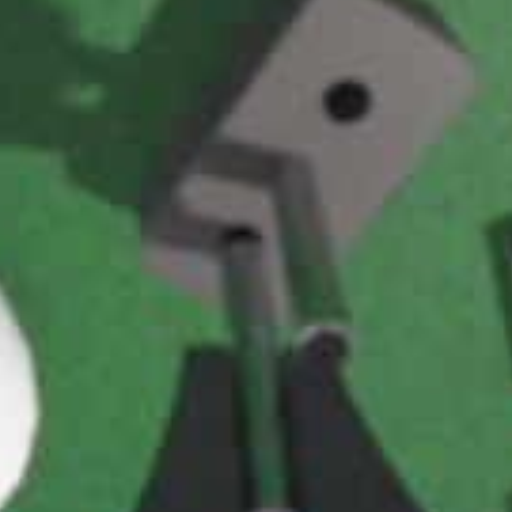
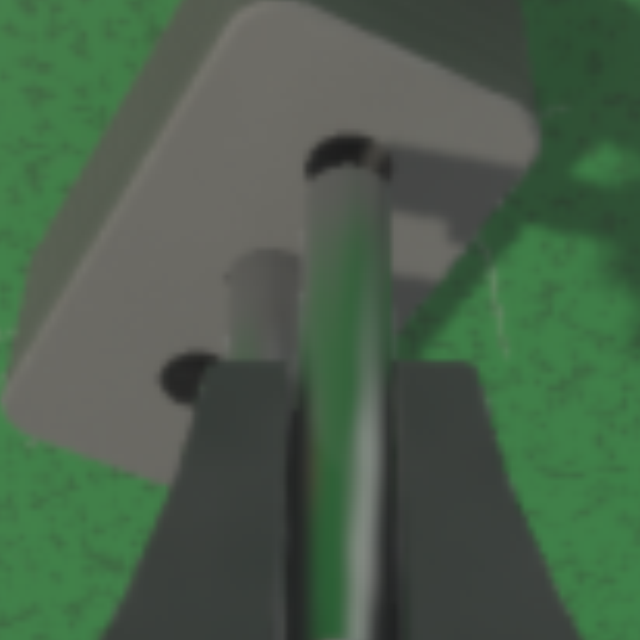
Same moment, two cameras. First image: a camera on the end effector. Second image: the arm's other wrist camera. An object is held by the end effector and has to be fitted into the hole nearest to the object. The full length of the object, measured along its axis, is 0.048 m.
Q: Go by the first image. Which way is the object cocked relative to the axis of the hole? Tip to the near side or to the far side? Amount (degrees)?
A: 1° to the near side
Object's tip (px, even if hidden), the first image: [242, 258]
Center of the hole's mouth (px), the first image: [240, 243]
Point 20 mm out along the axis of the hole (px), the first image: [248, 330]
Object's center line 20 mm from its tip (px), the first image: [252, 350]
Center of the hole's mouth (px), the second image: [348, 168]
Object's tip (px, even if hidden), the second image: [348, 196]
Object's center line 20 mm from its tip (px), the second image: [344, 364]
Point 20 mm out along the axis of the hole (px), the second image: [349, 333]
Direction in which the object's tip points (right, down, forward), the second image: [0.02, -0.63, 0.77]
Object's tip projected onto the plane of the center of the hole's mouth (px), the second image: [348, 168]
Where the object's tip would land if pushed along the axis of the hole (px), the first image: [240, 243]
